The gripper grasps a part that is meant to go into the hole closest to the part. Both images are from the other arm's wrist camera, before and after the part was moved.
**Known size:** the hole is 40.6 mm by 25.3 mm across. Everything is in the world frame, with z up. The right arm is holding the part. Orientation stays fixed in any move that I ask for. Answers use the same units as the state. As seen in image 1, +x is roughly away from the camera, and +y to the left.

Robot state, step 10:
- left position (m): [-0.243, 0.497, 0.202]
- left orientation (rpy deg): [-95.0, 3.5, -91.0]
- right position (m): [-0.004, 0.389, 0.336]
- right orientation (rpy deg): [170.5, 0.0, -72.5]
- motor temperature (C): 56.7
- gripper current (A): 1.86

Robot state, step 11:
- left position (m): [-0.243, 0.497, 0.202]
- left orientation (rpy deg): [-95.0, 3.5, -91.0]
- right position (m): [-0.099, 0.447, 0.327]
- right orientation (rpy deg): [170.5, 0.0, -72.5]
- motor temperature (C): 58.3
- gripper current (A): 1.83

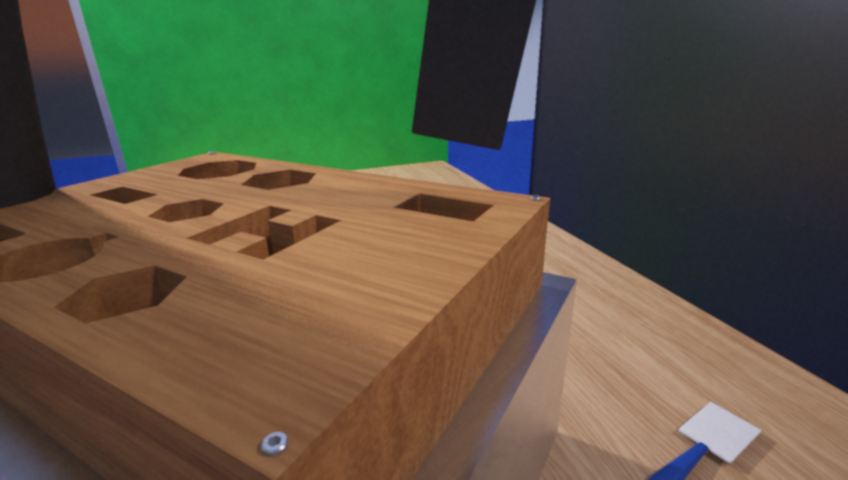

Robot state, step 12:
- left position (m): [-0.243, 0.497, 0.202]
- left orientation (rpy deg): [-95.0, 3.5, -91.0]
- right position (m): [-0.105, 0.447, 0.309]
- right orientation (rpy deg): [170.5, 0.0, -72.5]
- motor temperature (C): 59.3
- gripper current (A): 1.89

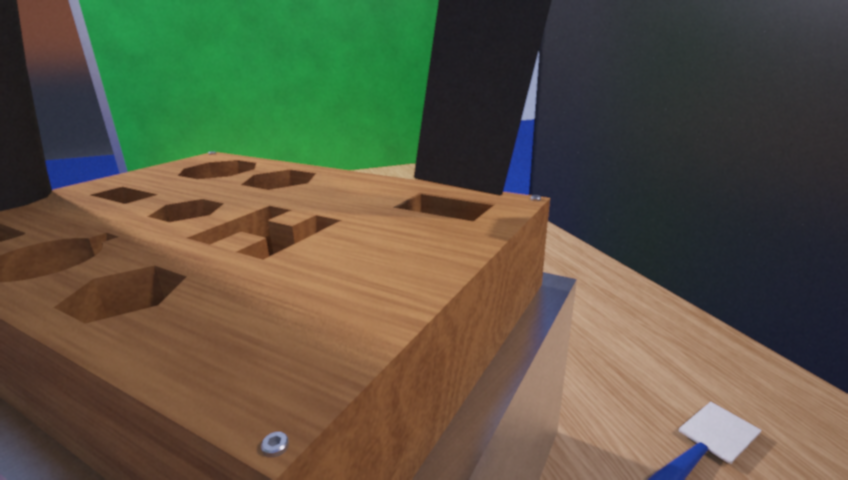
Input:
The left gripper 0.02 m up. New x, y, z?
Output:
[-0.243, 0.497, 0.222]
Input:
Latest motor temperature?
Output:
59.3 C
